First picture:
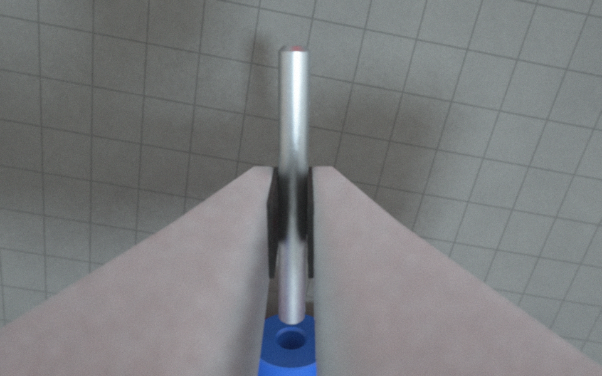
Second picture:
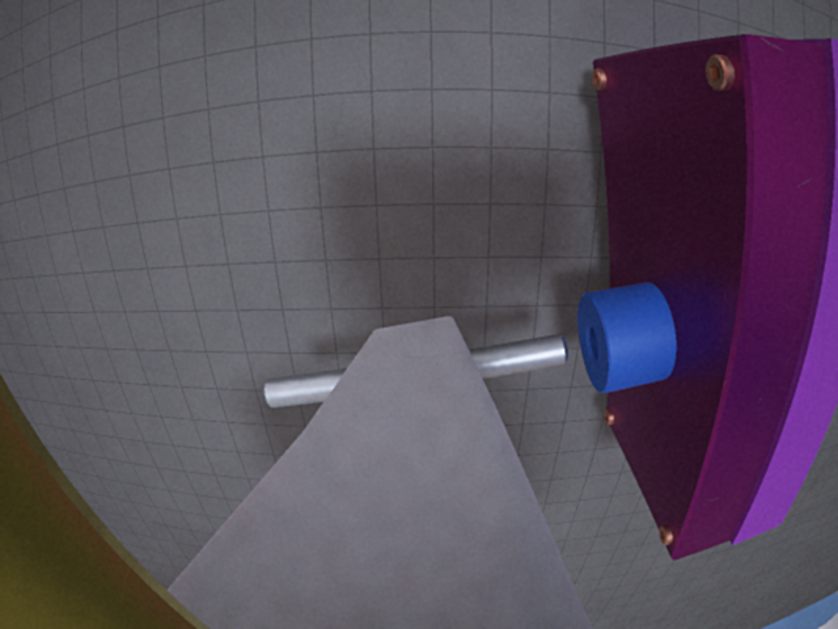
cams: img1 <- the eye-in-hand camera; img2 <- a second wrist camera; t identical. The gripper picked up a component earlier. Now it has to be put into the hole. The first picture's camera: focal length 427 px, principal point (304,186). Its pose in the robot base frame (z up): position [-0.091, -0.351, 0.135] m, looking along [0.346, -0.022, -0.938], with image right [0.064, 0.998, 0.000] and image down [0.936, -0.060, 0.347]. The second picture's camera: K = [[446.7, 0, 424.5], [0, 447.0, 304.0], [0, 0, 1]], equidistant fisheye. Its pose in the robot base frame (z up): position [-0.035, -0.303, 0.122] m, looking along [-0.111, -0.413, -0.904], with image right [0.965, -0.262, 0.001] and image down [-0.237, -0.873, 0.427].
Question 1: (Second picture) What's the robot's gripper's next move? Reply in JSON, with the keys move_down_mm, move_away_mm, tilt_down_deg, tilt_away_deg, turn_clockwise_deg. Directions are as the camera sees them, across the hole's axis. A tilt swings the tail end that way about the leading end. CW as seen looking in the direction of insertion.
{"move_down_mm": 0.0, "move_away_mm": 0.0, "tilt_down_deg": 0, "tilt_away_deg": 0, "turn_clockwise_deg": 0}

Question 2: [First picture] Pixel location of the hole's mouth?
(291,337)

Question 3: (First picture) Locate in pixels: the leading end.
(291,318)

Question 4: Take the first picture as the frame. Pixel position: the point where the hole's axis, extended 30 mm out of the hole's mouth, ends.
(292,240)

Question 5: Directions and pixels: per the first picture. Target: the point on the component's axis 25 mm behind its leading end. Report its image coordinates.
(292,235)

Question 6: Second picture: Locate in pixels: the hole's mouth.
(591,343)

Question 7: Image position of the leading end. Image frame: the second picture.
(565,348)

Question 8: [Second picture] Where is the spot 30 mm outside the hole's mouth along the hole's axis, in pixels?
(461,366)

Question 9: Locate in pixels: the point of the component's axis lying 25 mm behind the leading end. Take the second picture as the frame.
(455,367)

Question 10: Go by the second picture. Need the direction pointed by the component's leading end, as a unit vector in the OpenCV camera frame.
[0.98, -0.16, -0.08]

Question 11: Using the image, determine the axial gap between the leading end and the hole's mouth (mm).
6.3

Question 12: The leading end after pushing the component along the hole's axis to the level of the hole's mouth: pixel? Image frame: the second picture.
(591,343)

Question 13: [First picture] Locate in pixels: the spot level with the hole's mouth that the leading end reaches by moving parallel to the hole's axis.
(291,337)
